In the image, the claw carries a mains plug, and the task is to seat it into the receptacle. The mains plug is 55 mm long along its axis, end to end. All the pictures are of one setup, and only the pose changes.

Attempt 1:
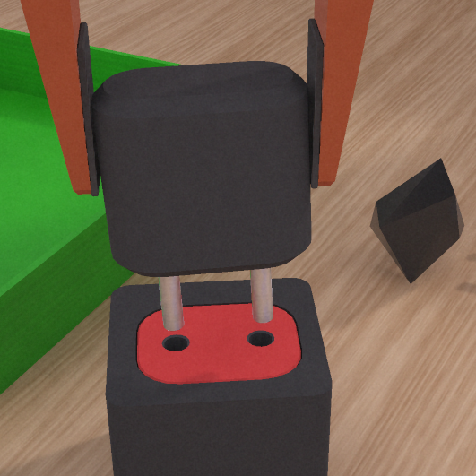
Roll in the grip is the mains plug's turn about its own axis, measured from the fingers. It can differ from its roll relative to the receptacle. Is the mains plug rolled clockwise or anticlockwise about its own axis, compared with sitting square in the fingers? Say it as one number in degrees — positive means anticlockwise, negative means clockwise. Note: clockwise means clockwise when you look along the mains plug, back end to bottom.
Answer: 0
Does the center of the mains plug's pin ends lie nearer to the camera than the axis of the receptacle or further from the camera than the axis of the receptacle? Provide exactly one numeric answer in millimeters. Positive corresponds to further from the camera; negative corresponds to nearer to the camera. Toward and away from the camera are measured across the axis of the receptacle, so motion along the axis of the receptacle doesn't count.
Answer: -8
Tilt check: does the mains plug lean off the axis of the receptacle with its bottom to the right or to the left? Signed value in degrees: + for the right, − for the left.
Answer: 3
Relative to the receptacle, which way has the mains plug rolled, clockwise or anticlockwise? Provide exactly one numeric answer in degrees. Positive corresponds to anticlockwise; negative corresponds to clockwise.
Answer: 0
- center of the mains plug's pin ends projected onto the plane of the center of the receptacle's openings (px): (219, 361)
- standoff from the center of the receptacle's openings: 10 mm

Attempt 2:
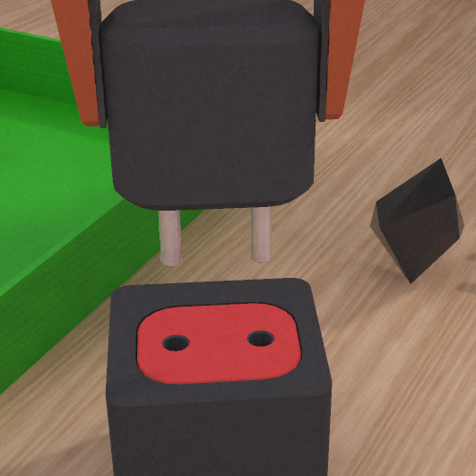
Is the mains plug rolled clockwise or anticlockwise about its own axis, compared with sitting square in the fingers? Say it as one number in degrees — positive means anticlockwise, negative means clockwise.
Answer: 0
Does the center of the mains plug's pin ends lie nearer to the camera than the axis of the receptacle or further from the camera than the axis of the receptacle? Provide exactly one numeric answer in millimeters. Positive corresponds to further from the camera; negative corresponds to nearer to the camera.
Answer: 0
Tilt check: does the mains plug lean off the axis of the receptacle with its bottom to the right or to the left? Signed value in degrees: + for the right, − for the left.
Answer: 0
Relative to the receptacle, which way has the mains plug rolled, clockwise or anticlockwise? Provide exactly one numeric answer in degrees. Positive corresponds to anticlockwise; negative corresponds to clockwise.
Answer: 0
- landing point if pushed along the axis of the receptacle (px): (218, 340)
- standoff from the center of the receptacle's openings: 21 mm

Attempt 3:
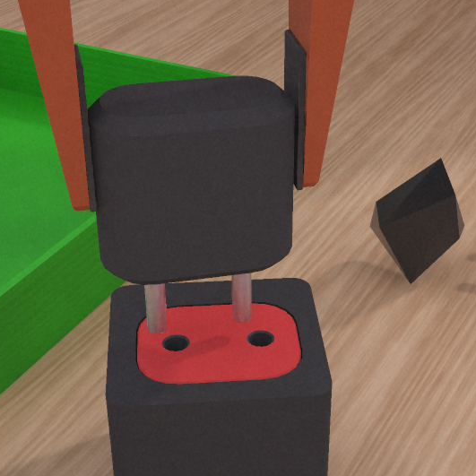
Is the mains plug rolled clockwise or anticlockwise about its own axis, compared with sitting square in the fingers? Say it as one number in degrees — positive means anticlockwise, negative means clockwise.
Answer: 0
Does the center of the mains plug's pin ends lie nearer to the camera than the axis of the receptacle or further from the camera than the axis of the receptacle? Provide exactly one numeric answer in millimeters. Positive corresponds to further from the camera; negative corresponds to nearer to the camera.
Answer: 1
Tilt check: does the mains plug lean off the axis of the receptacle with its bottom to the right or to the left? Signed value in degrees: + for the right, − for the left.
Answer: 0
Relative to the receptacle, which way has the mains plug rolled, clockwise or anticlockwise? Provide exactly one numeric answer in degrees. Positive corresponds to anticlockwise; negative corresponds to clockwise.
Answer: 8
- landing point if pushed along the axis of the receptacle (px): (200, 339)
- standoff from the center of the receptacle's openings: 4 mm

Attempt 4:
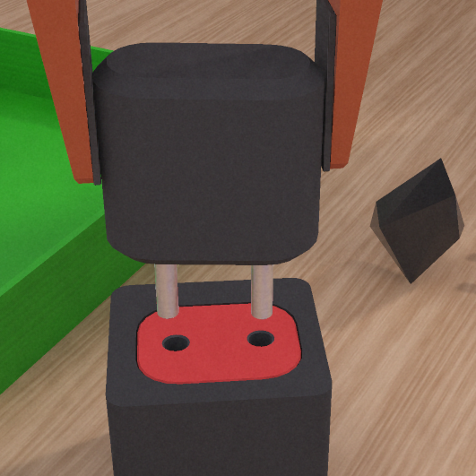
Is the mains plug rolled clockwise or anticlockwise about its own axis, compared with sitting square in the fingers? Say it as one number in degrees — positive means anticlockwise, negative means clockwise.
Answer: -8
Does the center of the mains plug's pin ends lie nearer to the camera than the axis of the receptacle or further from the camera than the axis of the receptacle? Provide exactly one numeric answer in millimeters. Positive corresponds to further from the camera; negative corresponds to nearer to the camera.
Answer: -15
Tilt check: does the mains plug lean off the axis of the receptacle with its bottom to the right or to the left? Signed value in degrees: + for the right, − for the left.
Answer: 0
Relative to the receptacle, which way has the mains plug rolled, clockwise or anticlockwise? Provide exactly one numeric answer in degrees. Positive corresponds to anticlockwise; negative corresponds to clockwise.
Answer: -5
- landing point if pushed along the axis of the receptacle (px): (216, 382)
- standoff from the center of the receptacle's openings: 18 mm

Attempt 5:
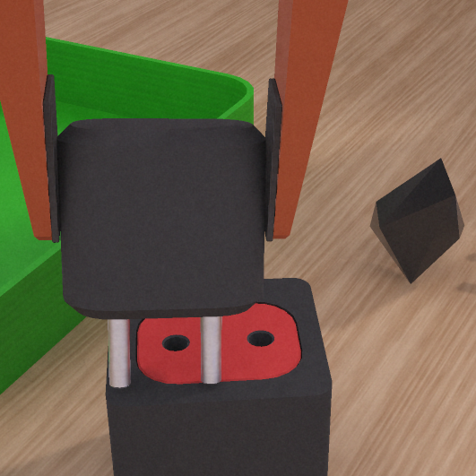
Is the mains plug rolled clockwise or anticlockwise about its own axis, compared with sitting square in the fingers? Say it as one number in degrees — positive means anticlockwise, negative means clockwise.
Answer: 1
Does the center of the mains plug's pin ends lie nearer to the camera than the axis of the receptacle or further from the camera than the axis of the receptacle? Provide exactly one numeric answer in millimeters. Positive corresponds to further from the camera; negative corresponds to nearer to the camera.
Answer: -16
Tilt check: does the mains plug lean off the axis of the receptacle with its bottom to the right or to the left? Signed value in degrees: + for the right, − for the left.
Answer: -2
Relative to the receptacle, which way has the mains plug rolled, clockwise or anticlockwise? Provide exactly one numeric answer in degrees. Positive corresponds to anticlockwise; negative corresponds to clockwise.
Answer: 3
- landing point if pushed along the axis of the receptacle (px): (166, 388)
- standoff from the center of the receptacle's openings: 1 mm
